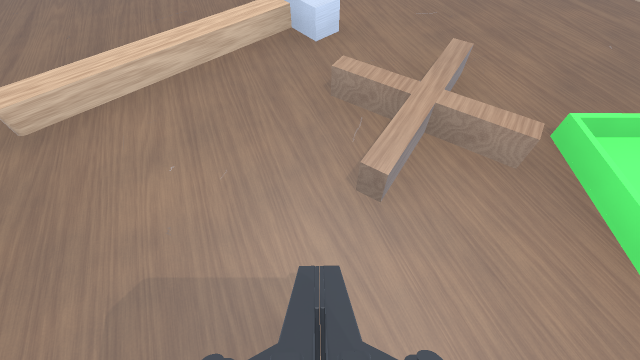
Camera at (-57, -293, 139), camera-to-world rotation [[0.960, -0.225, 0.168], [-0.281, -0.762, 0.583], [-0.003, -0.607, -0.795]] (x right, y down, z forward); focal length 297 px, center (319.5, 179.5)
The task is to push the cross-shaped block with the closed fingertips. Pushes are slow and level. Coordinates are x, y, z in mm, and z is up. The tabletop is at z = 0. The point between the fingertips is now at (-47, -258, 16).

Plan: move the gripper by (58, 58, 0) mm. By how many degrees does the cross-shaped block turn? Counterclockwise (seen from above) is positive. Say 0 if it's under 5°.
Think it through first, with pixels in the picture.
The push goes from (319, 293) to (391, 158).
In the picture, it goes mostly up.
The center of mass is at (422, 107). Projected to the push's height, it's at (424, 103).
The push's line passes through the center of mass.
Pushing up, through the center of mass, slides it with almost no turn.
Answer: 0

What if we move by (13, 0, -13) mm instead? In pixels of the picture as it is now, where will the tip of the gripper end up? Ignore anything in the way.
(346, 294)

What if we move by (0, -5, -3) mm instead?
(322, 307)

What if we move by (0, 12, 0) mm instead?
(311, 265)

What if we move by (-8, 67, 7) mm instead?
(267, 163)

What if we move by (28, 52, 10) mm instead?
(344, 166)
